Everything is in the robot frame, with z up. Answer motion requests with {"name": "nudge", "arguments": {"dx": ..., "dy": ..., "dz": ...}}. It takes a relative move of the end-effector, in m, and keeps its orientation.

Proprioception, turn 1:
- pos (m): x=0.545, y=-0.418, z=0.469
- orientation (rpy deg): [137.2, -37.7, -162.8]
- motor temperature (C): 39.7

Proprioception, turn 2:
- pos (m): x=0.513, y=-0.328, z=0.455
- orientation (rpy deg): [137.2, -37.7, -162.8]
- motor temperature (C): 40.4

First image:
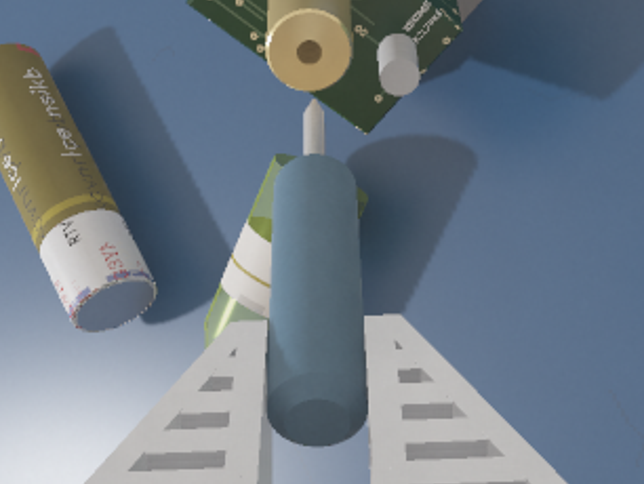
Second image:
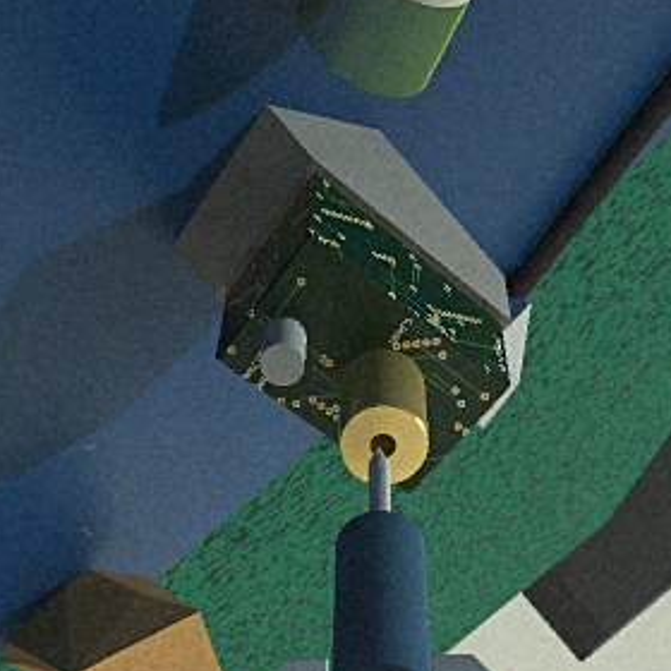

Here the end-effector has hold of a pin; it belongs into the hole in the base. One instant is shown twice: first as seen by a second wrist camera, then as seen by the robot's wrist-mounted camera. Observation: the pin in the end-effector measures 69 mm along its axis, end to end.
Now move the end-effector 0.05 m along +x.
{"name": "nudge", "arguments": {"dx": 0.050, "dy": 0.000, "dz": 0.000}}
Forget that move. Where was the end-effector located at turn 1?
x=0.545, y=-0.418, z=0.469
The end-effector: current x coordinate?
0.513 m
